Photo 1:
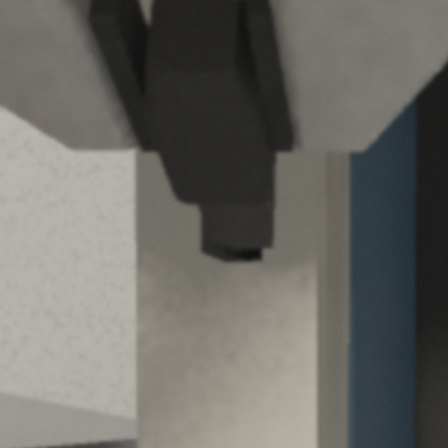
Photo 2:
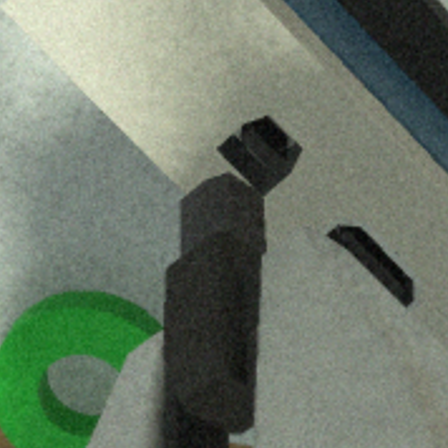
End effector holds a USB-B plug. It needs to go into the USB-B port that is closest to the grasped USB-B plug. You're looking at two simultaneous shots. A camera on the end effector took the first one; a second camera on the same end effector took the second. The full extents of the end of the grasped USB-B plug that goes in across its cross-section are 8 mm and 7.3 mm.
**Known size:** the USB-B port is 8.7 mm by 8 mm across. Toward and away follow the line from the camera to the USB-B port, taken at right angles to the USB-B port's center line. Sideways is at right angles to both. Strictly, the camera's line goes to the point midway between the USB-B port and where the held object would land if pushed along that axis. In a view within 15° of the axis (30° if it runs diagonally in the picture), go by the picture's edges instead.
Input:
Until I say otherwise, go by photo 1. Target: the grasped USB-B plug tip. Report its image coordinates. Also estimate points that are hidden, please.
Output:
(242, 218)
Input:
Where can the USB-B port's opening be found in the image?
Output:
(231, 226)
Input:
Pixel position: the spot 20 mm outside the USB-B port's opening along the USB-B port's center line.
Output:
(156, 195)
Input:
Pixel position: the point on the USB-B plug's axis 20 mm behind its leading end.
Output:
(213, 108)
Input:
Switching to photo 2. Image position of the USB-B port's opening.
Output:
(262, 152)
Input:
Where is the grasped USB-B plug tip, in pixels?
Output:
(225, 198)
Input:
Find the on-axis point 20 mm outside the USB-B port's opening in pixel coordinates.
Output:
(255, 206)
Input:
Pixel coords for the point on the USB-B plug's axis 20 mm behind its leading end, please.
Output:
(228, 325)
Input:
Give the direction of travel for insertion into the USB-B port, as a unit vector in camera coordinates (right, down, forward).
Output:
[0.13, -0.32, 0.94]
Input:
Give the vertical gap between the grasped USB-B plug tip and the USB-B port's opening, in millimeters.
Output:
8.9 mm
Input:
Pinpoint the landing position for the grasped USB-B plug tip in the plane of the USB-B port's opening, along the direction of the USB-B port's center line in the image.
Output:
(230, 174)
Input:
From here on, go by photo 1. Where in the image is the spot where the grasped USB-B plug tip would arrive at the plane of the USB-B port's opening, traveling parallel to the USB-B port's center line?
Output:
(270, 230)
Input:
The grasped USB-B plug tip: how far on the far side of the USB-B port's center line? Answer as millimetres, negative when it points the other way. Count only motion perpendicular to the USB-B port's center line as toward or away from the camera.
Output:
-4.9
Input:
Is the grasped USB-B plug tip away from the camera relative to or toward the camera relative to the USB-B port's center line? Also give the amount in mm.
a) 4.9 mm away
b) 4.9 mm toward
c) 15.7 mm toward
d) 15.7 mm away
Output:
b
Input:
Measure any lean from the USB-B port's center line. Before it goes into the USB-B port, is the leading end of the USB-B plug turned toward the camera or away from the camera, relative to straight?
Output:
away
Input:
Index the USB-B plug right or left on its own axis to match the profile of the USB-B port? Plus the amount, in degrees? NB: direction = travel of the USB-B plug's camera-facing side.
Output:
left, 2.7 degrees
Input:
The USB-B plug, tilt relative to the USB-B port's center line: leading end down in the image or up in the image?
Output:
down
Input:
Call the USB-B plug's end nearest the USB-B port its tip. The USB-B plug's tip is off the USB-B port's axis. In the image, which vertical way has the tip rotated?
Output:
Down
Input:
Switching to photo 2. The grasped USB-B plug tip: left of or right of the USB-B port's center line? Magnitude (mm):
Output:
left, 3.5 mm
